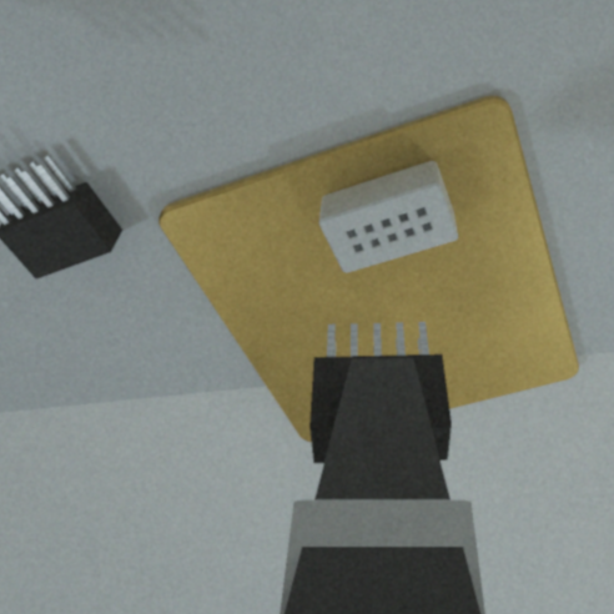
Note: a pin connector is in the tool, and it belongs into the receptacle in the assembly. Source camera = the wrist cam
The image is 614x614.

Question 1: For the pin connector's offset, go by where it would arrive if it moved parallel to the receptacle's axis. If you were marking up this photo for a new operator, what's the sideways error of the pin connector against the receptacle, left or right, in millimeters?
Left, 2 mm
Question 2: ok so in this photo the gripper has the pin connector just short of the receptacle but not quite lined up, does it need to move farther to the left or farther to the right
farther to the right
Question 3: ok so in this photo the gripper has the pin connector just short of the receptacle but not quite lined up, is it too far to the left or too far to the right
too far to the left
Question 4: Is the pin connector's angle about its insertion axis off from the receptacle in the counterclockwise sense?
No.
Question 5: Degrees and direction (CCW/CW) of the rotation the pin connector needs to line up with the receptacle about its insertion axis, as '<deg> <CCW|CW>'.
20 CCW
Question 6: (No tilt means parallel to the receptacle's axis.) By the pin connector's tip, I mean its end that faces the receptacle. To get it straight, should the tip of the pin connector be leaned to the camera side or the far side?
Lean it 4° to the far side.
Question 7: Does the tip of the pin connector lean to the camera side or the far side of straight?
It leans to the camera side, by 4°.
